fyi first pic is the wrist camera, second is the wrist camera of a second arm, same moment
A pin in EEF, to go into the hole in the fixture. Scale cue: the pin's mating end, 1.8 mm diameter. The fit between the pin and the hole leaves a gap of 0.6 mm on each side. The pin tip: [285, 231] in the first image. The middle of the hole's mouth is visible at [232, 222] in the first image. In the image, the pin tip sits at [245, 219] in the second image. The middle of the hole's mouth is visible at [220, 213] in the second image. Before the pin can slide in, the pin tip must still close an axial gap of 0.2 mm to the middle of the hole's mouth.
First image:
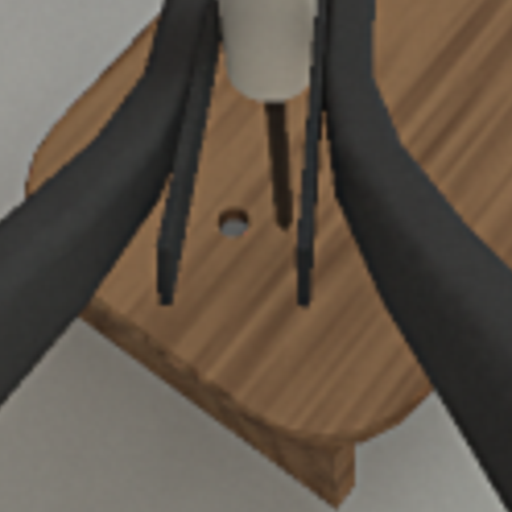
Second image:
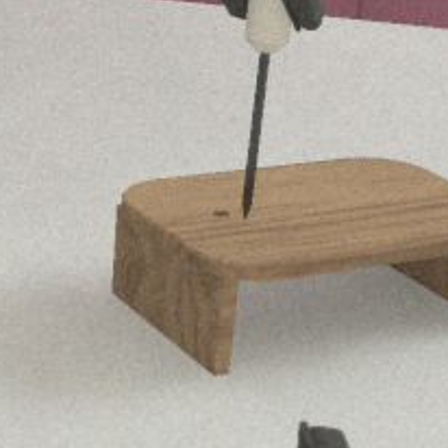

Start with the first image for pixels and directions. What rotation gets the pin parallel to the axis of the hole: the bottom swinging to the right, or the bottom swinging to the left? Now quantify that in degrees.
0 degrees
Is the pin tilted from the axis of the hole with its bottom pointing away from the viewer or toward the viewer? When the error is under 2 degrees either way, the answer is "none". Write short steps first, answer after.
If it were straight, the pin would be seen about 23° from end-on
It's seen about 26° from end-on
Its top leans 26 - 23 = 3° away from the viewer, so its bottom points toward the viewer
=> toward
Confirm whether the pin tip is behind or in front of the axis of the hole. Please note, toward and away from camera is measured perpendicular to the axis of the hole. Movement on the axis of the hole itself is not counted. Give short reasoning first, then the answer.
The first image: bottom at [285, 231], hole at [232, 222]
The second image: bottom at [245, 219], hole at [220, 213]
Let g be the gap along the axis, d the offset away from the first image's camera, and s the offset to the right in the first image
s ≈ 4.9 mm
In the first image it looks -1.7 mm out along the axis: 0.41 g + 0.91 d - 0.03 s = -1.7
In the second image it looks -0.8 mm out along the axis: 0.94 g + 0.32 d - 0.07 s = -0.8
Solving: g = 0.1 mm, d = -1.8 mm
=> in front
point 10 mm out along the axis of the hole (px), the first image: [225, 178]
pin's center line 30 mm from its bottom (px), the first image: [272, 71]
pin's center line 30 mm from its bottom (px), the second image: [265, 48]
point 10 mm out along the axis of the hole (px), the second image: [225, 159]
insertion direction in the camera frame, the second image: [-0.06, 0.87, 0.48]
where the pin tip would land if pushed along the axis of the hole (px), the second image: [244, 220]
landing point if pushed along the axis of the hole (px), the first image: [285, 232]
